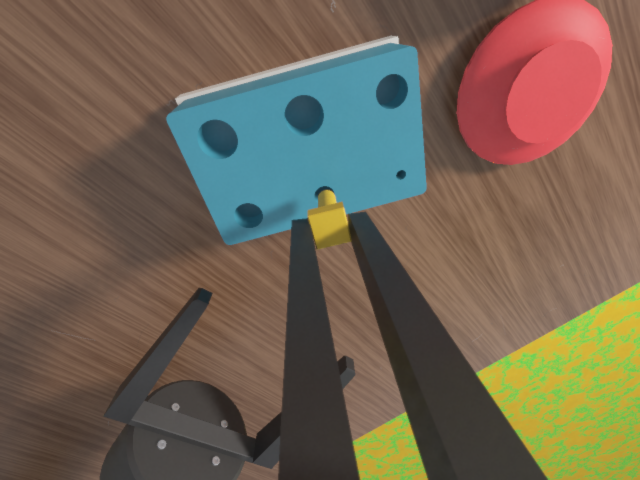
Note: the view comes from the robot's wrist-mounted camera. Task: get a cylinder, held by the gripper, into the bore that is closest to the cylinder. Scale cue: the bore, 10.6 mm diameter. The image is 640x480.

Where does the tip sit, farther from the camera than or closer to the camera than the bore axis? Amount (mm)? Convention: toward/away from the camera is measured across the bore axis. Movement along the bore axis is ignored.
2.8 mm closer
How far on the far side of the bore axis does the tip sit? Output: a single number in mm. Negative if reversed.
-2.8
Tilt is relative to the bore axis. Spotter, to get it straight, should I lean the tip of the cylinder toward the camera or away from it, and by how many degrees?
Toward the camera, 12.5°
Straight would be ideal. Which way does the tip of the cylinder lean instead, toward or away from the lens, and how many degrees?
Away from the lens, 12.5°
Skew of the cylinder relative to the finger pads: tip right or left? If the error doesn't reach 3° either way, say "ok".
right
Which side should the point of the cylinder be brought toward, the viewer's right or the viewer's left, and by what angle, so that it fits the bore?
The viewer's left, 2.7°
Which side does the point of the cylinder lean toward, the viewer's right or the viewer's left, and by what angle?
The viewer's right, 2.7°
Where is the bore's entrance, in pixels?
[324, 195]
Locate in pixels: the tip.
[326, 198]
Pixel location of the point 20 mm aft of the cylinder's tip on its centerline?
[327, 210]
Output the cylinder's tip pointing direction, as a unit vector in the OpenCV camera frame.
[-0.01, -0.37, 0.93]
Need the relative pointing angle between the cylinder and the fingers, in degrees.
14.5
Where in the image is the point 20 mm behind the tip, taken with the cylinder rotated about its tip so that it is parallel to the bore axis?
[332, 218]
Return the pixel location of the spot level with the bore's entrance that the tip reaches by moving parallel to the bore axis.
[324, 190]
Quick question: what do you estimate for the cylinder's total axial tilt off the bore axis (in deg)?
12.8
